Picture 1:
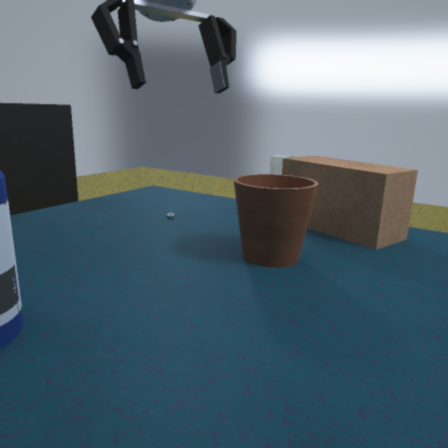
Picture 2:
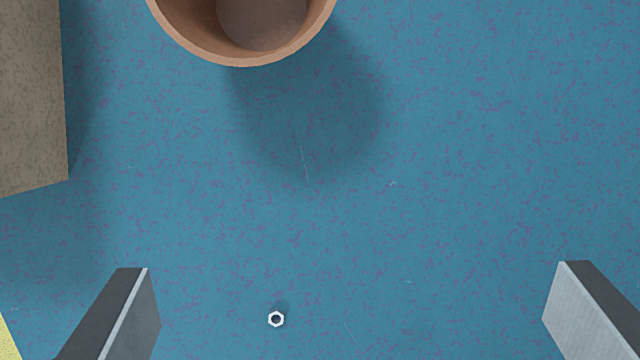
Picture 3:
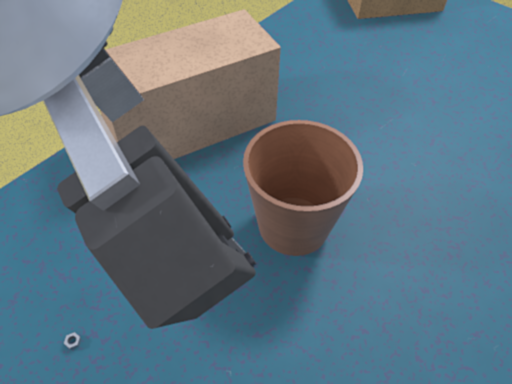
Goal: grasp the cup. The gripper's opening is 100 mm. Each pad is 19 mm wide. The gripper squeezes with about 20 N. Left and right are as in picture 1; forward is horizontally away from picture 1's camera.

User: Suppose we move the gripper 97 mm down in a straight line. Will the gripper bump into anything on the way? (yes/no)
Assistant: no
